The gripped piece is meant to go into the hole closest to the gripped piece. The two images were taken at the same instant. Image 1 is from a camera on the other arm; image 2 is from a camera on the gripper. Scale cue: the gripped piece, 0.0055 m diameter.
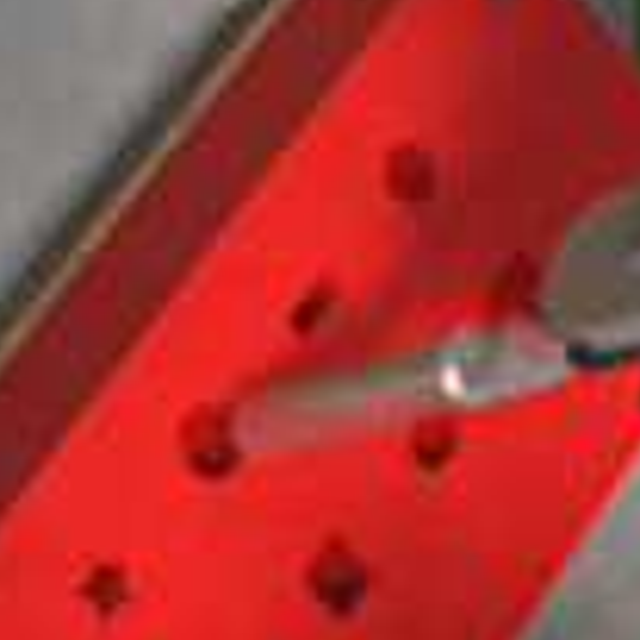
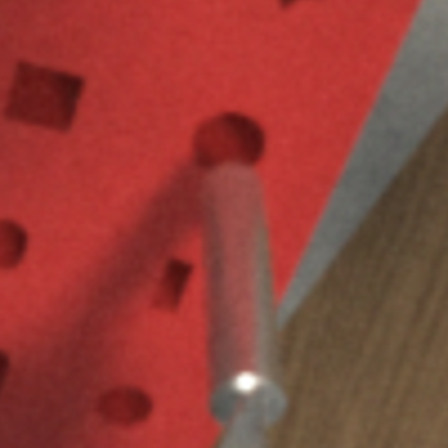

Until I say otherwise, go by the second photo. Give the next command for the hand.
It's lined up and straight, so slide it straight in.
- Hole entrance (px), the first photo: [212, 441]
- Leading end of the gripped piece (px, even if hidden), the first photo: [255, 427]
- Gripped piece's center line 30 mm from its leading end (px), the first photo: [499, 358]
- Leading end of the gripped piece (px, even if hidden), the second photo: [231, 186]
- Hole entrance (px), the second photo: [228, 145]
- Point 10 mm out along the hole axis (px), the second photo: [233, 211]
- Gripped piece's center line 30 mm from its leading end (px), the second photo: [249, 435]
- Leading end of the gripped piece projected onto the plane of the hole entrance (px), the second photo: [228, 147]
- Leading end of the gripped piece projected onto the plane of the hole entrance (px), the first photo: [213, 439]
